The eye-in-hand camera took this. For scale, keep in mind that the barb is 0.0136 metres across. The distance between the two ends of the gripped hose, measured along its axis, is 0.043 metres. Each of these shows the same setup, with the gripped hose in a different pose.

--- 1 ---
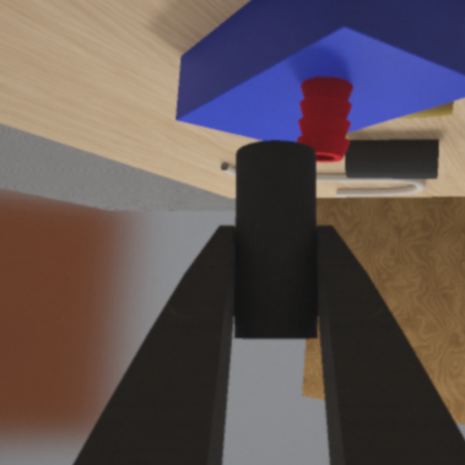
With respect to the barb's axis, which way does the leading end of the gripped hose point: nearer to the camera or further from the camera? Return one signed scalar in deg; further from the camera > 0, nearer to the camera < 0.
+4

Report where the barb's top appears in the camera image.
(322, 157)

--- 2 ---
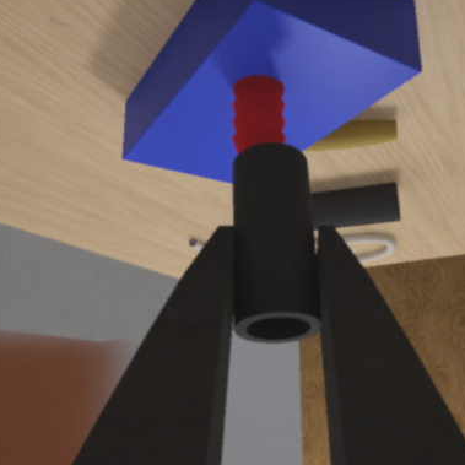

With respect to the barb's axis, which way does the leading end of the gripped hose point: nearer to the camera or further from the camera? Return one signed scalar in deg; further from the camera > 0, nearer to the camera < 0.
+13

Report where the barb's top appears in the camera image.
(259, 155)

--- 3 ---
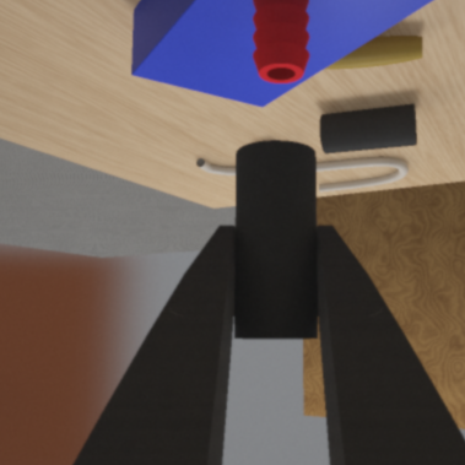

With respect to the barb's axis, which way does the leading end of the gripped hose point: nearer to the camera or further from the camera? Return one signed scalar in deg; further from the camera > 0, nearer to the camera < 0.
0

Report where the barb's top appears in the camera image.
(281, 73)

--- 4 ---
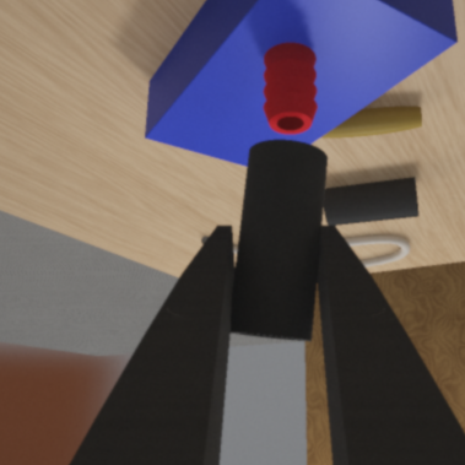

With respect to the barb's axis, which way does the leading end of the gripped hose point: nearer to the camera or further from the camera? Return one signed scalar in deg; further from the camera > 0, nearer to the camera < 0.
-7

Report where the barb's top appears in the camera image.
(290, 123)

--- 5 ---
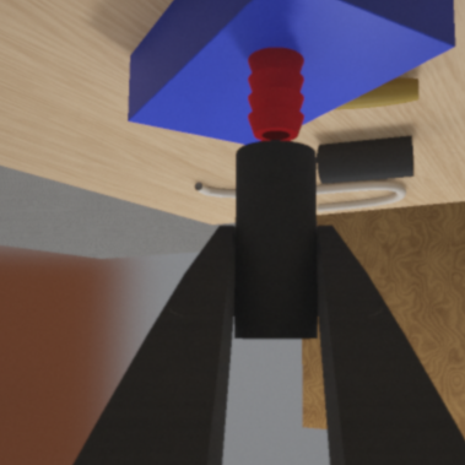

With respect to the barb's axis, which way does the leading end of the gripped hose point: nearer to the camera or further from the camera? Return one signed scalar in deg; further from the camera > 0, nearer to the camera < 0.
0

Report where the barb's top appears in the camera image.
(276, 135)

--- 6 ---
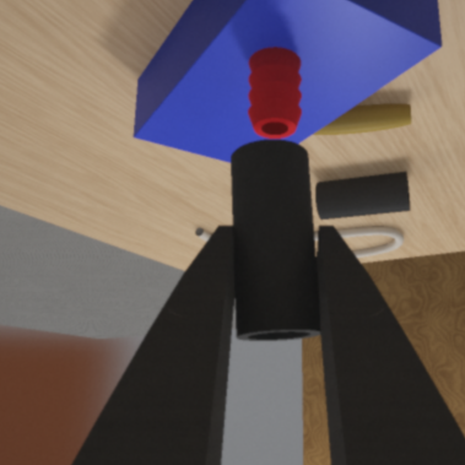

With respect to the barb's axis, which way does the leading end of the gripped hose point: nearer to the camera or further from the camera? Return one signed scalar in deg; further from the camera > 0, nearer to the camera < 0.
0

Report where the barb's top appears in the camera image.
(274, 128)

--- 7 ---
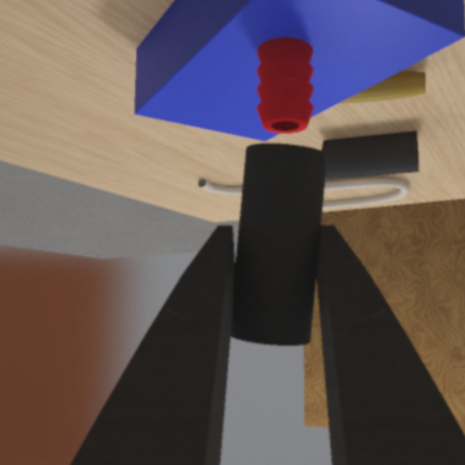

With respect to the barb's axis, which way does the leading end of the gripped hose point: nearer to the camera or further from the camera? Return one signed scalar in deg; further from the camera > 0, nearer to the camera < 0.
-8

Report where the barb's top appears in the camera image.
(285, 126)

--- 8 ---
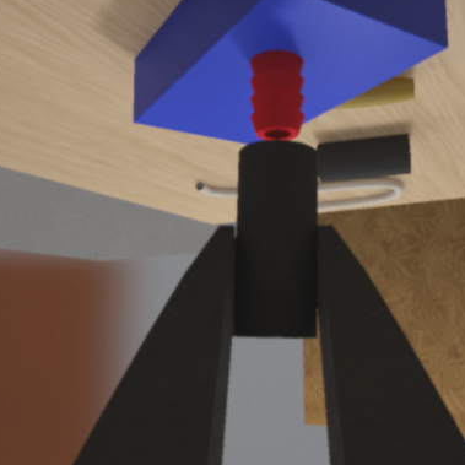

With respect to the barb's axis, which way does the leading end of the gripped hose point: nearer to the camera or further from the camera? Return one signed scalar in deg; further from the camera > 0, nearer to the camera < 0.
+3

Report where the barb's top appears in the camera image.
(277, 134)
